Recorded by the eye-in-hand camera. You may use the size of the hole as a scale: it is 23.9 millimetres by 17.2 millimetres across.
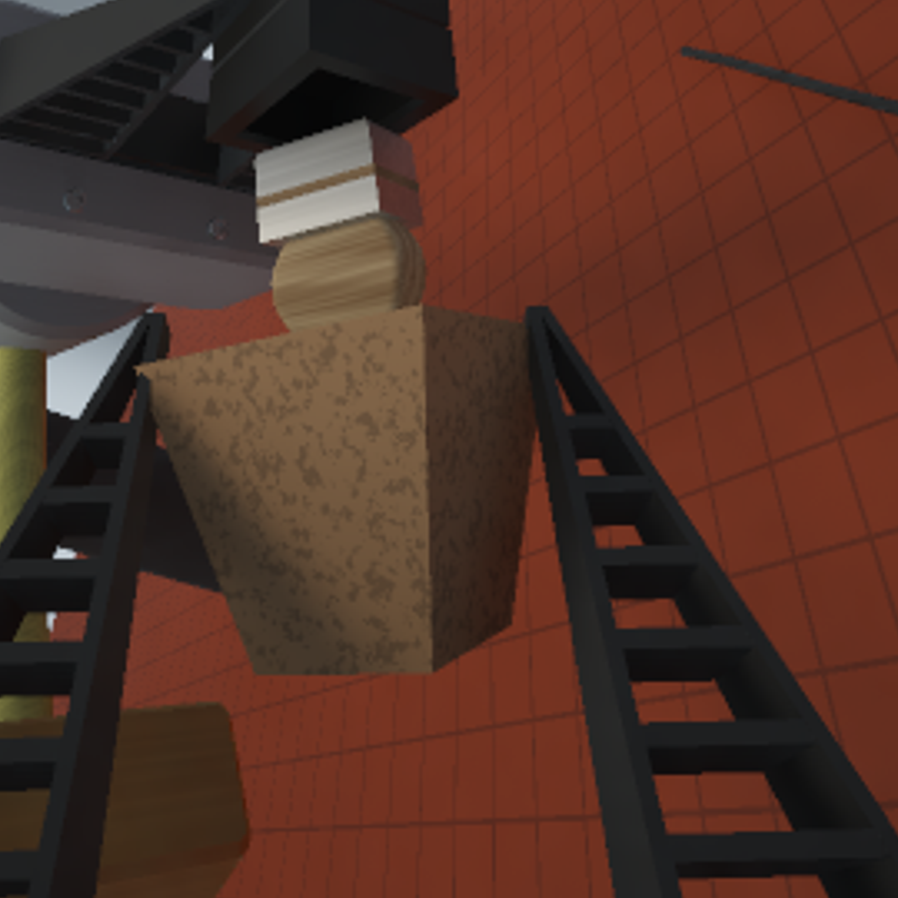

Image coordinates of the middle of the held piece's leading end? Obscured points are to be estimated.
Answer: [333, 146]
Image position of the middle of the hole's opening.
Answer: [326, 120]
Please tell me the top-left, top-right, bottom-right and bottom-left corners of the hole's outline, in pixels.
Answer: [242, 136], [319, 72], [416, 102], [332, 159]
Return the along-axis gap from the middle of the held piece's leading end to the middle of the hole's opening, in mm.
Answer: 2
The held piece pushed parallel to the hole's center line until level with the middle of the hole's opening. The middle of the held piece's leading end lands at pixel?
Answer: [333, 135]
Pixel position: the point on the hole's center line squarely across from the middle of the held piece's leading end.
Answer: [326, 131]
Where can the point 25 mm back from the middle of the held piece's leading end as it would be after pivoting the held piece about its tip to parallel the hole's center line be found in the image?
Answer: [334, 306]
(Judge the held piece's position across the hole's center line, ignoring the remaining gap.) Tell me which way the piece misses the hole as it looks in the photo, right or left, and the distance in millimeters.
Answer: Right, 1 millimeter
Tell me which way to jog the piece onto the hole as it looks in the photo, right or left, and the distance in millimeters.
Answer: Left, 1 millimeter
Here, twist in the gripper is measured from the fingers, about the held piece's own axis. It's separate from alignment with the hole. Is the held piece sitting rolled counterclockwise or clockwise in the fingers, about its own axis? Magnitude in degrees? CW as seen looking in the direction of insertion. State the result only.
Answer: 31 degrees counterclockwise
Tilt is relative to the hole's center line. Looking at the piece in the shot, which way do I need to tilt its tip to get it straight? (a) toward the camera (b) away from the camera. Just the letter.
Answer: b
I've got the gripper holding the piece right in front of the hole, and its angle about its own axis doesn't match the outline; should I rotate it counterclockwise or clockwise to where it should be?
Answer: Rotate it 25° counterclockwise.
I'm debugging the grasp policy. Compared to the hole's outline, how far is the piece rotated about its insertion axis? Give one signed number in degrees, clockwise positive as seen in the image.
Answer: 25°
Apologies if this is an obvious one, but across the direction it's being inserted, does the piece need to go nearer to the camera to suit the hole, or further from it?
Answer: nearer
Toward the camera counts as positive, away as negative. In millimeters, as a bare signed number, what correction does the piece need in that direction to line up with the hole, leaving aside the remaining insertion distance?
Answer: 5
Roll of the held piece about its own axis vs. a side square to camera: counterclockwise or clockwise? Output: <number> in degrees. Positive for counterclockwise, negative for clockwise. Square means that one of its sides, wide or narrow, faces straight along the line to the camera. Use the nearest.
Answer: 30
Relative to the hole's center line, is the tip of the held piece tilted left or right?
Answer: left
